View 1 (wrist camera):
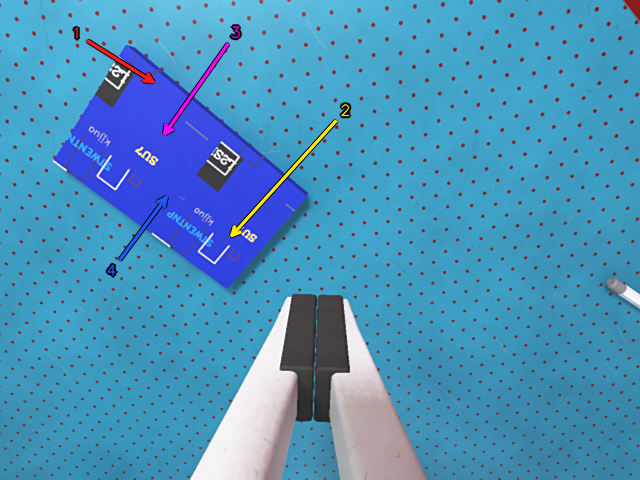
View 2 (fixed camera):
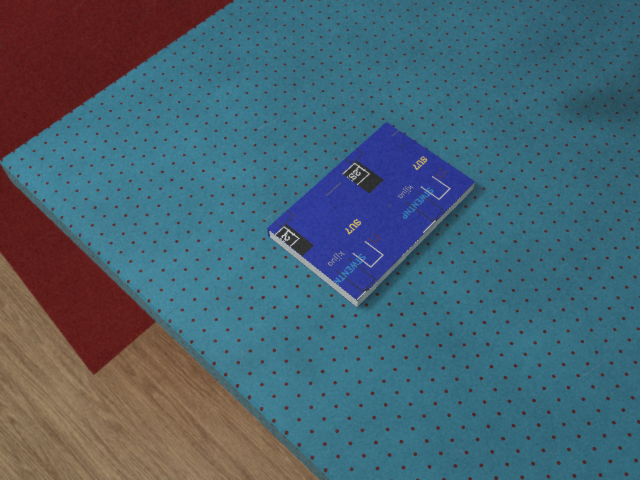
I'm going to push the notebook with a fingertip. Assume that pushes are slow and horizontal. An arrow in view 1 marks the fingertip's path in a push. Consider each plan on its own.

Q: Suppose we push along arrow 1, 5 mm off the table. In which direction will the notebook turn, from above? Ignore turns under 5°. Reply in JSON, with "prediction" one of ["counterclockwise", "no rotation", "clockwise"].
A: {"prediction": "clockwise"}

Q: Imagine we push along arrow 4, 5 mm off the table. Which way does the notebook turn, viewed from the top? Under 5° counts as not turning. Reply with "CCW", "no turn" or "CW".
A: no turn
